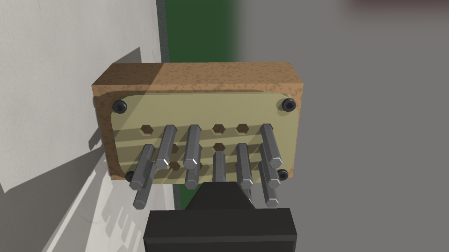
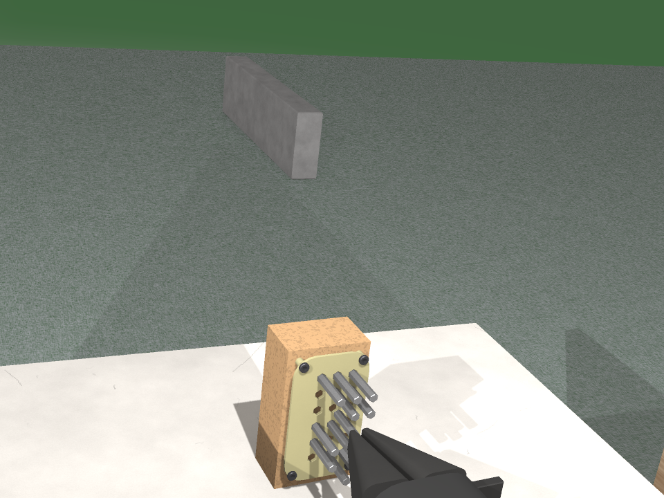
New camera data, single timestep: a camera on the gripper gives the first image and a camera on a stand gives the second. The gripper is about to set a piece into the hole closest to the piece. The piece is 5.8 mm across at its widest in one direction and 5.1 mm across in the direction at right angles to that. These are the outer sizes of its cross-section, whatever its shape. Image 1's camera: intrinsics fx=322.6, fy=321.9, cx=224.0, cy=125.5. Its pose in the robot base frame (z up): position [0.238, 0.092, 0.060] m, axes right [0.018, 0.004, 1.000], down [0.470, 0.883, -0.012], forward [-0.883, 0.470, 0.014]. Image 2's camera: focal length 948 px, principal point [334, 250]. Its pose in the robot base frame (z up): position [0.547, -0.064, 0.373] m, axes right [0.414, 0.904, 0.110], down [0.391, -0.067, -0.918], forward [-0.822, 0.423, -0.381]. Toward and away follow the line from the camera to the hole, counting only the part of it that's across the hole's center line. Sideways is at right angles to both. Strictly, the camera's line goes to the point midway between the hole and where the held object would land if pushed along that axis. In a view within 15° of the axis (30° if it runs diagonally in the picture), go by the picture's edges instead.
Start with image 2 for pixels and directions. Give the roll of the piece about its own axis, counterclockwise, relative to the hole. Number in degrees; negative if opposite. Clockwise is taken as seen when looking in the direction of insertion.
0
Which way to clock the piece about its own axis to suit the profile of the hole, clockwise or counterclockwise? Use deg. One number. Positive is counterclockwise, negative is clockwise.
0
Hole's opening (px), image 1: [218, 148]
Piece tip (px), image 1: [219, 154]
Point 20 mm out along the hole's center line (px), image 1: [218, 172]
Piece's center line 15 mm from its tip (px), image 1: [219, 173]
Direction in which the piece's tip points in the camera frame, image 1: [-0.01, -0.47, 0.88]
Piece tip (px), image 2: [337, 413]
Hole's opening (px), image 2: [333, 408]
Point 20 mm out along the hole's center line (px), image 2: [347, 426]
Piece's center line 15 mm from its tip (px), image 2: [347, 426]
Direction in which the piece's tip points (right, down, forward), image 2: [-0.41, -0.40, 0.82]
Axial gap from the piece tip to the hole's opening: 5.9 mm
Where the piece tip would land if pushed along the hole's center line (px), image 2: [333, 408]
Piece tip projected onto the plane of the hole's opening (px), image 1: [219, 148]
